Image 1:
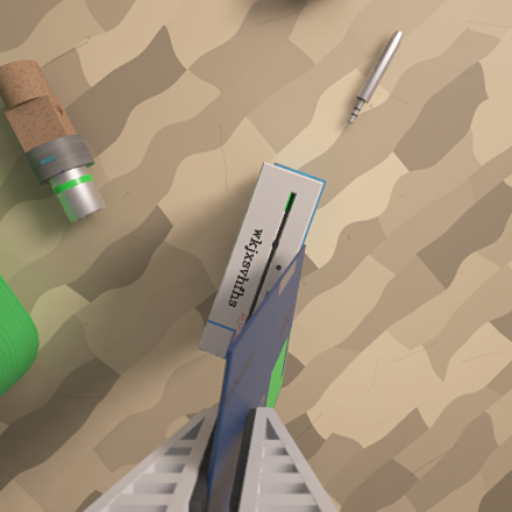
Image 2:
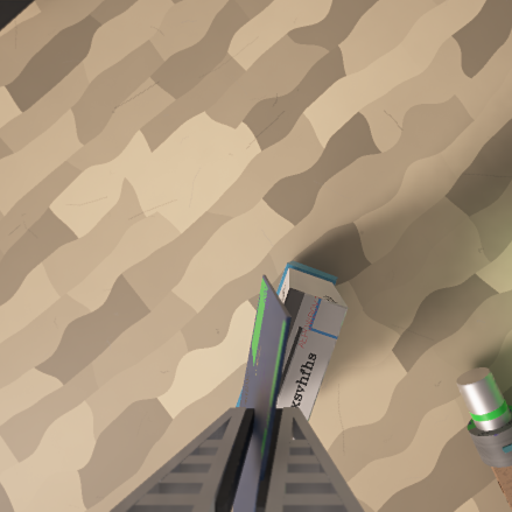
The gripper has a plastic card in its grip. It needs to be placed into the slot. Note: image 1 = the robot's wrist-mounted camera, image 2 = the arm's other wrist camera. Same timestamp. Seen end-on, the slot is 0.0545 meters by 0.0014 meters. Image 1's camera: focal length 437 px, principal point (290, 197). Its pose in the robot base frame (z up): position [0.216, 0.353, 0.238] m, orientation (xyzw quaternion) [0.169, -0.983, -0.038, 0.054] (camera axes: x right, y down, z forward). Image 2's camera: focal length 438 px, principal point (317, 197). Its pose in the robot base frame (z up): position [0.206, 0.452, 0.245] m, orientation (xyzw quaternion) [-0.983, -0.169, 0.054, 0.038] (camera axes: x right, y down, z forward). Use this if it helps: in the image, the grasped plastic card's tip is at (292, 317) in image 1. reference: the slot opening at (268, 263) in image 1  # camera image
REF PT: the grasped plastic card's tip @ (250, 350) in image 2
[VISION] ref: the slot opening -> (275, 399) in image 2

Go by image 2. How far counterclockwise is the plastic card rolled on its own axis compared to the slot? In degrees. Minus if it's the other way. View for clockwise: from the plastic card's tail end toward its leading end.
10
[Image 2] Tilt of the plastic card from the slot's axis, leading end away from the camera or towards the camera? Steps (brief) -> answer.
If it were straight, the plastic card would be seen about 18° from end-on
It's seen about 14° from end-on
Its tail end leans 18 - 14 = 4° towards the camera, so its leading end points away from the camera
Answer: away
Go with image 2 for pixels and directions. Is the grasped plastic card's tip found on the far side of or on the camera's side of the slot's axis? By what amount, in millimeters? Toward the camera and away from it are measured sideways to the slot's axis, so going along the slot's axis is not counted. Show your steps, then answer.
Image 2: leading end at (250, 350), slot at (275, 399)
Image 1: leading end at (292, 317), slot at (268, 263)
Let g be the gap along the axis, d the offset away from image 2's camera, and s the offset to the right in image 2
s ≈ -11.5 mm
In image 2 it looks -15.6 mm out along the axis: 0.38 g + 0.92 d + 0.08 s = -15.6
In image 1 it looks 11.3 mm out along the axis: 0.22 g - 0.89 d + 0.4 s = 11.3
Solving: g = 2.9 mm, d = -17.2 mm
Answer: camera's side, 17.2 mm
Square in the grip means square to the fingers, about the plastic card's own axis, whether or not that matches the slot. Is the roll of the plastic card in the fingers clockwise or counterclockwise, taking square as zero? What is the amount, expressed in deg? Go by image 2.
clockwise, 10 degrees
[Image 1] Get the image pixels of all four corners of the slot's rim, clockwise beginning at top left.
(290, 195), (294, 196), (246, 331), (242, 329)
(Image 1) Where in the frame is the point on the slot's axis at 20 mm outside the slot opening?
(260, 275)
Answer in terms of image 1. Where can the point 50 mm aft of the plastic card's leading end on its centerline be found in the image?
(258, 390)
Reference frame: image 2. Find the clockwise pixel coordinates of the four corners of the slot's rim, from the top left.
(298, 329), (302, 330), (252, 470), (248, 469)
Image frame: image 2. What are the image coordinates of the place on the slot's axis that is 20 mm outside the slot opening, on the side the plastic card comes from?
(274, 425)
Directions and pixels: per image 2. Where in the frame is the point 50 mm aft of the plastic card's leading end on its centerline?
(254, 401)
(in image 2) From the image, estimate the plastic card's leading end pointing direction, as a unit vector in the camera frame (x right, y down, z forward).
[-0.17, 0.09, 0.98]
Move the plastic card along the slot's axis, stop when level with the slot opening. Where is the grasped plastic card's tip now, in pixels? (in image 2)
(251, 347)
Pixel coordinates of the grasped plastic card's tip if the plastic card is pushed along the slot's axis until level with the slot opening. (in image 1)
(292, 314)
